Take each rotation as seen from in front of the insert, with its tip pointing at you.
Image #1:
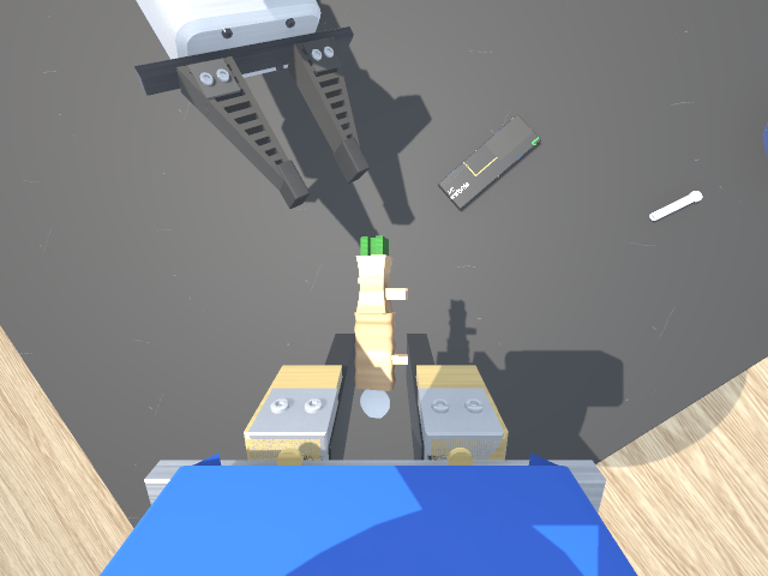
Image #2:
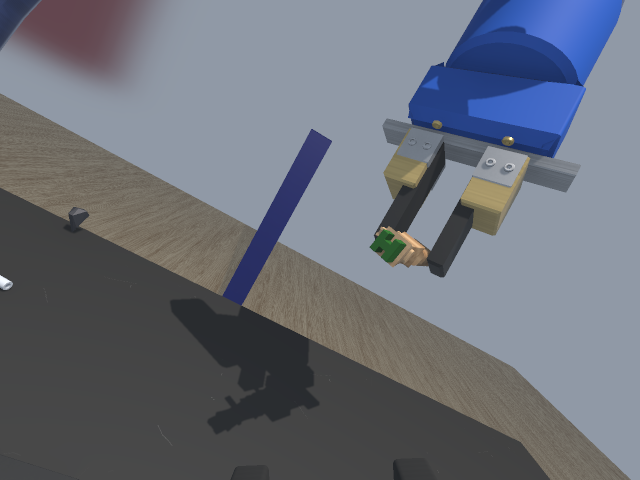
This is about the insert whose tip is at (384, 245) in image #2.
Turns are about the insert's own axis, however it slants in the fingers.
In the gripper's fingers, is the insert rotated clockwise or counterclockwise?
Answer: Clockwise
